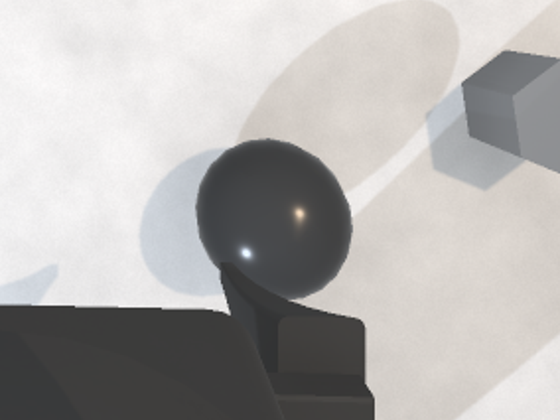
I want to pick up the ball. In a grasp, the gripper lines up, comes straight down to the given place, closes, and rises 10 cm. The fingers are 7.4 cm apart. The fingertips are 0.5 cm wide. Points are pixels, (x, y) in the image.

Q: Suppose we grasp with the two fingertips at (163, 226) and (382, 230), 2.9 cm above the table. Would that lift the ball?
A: Yes.
